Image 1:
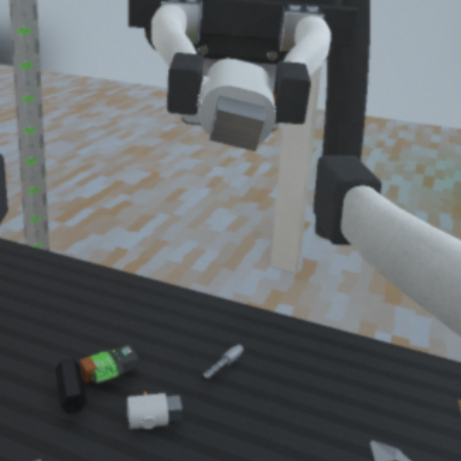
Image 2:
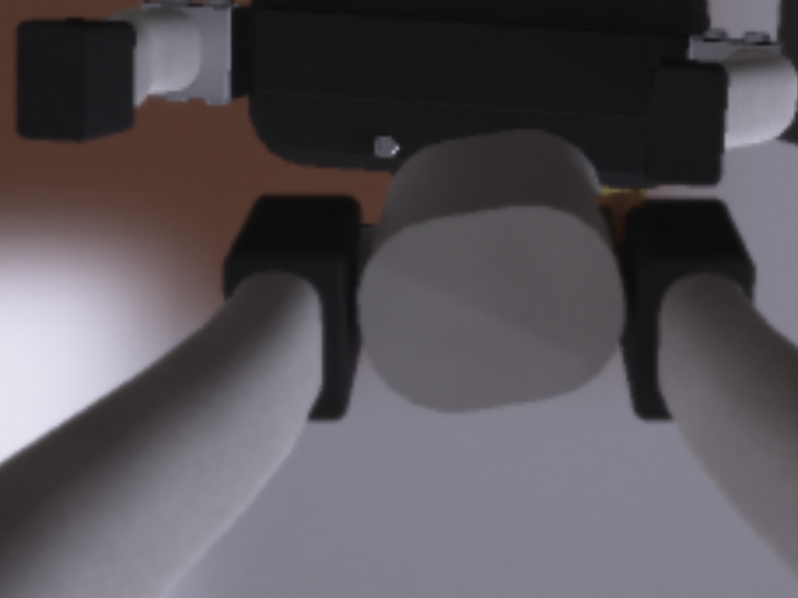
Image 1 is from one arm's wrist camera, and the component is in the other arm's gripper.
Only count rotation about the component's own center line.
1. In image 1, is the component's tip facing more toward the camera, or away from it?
Toward
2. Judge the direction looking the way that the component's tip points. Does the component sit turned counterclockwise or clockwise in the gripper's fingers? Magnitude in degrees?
Counterclockwise, 10°
